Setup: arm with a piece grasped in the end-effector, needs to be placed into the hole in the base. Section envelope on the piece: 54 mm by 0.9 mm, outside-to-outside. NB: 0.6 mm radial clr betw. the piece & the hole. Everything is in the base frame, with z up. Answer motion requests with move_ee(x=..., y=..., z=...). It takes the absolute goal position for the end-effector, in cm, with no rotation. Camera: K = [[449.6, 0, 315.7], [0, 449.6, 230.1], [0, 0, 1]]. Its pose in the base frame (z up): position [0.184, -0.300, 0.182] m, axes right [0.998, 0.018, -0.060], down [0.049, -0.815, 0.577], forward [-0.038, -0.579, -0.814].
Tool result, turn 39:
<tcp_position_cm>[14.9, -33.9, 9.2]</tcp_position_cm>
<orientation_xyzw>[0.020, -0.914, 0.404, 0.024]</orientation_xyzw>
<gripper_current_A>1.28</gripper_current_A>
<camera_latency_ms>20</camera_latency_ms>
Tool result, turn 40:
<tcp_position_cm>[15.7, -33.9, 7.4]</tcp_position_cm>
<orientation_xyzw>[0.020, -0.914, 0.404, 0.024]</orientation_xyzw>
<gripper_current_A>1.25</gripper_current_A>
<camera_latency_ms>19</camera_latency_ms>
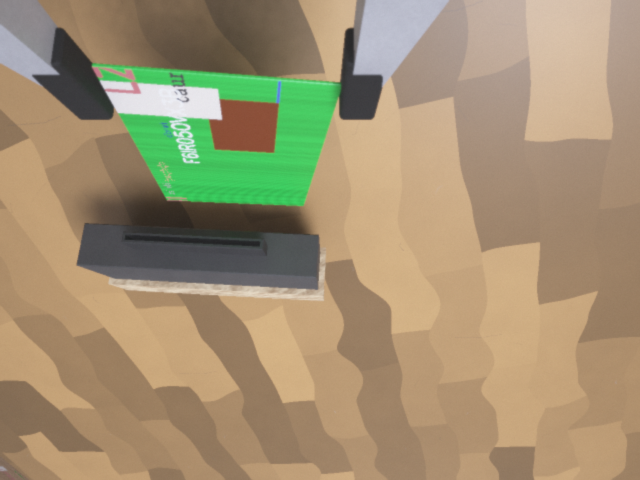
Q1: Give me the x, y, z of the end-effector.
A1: [15.7, -33.9, 7.4]
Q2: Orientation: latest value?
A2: [0.020, -0.914, 0.404, 0.024]
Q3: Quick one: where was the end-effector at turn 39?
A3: [14.9, -33.9, 9.2]
